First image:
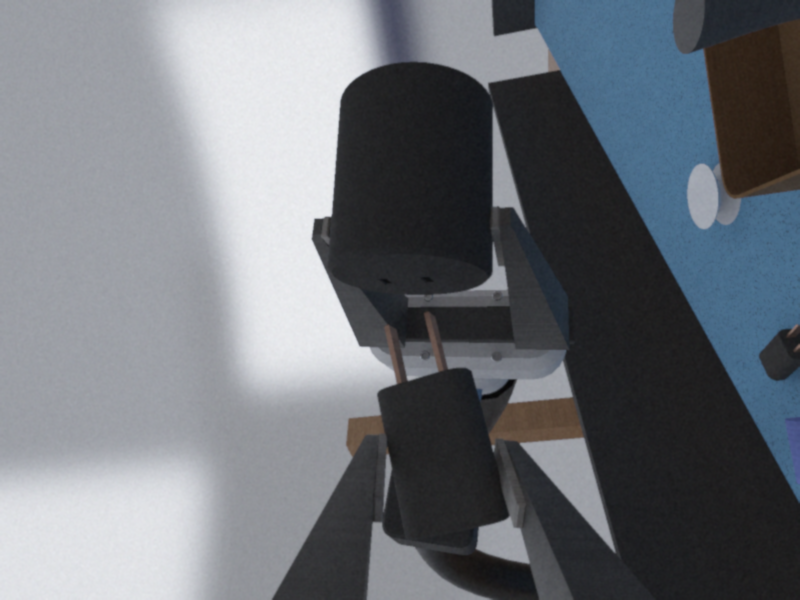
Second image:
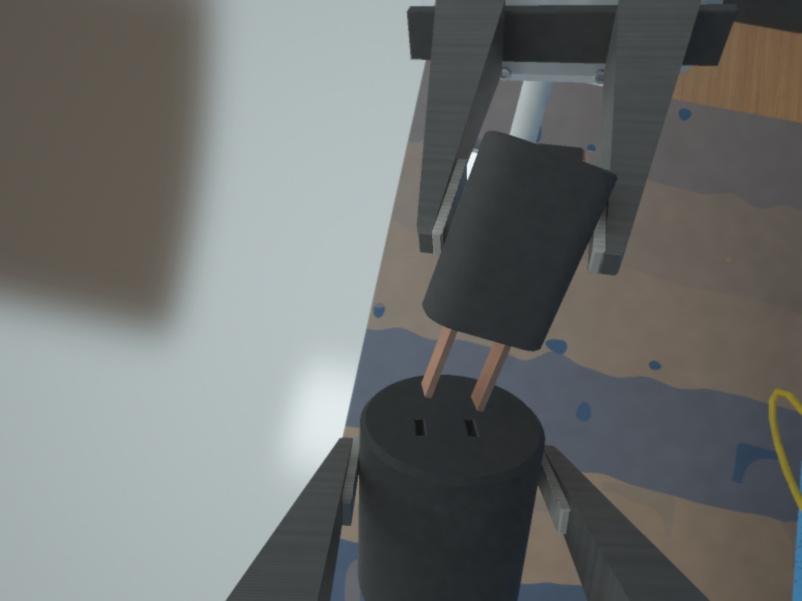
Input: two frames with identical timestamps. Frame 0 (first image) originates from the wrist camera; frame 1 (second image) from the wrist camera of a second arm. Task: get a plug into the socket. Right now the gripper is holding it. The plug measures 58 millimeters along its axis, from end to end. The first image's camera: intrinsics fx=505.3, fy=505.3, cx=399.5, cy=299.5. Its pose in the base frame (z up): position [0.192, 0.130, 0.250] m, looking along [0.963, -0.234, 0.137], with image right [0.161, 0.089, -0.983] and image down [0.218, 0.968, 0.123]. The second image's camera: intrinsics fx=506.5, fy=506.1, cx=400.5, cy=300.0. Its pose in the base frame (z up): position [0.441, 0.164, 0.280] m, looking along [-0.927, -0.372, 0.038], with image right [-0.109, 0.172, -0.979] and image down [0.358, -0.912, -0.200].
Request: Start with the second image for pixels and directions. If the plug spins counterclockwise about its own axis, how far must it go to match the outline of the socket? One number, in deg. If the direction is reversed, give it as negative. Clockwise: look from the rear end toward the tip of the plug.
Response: -2.4

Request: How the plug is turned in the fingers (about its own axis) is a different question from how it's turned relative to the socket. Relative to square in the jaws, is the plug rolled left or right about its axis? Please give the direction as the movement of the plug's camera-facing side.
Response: Right

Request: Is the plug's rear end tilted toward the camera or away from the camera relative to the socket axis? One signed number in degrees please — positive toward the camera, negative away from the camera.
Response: -6.2

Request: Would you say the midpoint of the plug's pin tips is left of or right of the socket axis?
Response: Right

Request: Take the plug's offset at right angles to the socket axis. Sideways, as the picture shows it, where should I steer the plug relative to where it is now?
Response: Further left

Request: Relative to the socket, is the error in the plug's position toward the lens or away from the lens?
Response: Toward the lens

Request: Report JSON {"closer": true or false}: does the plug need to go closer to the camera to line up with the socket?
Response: {"closer": false}

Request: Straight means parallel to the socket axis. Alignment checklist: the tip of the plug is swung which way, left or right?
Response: left

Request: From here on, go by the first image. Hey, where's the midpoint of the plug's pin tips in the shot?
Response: (409, 320)

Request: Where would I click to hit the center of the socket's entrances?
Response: (406, 281)

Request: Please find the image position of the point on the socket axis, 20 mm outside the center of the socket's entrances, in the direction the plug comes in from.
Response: (404, 349)

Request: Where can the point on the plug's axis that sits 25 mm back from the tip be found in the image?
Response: (428, 403)

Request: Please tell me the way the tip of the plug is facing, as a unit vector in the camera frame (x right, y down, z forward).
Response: [-0.21, -0.92, 0.34]

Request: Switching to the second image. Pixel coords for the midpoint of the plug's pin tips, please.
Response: (451, 398)

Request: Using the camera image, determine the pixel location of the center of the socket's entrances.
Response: (445, 426)

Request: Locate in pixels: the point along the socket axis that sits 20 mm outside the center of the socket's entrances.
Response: (451, 354)

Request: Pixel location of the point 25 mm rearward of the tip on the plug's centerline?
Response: (490, 301)

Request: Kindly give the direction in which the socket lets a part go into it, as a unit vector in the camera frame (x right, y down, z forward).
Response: [-0.04, 0.93, 0.36]

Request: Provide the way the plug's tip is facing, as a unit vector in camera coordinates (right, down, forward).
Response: [-0.32, 0.90, 0.28]

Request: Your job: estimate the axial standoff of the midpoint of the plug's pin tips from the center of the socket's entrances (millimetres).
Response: 11 mm

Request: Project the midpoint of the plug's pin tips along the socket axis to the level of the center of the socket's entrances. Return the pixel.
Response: (447, 437)

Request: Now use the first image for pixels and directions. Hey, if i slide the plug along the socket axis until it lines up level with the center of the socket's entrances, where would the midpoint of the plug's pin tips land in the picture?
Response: (410, 284)
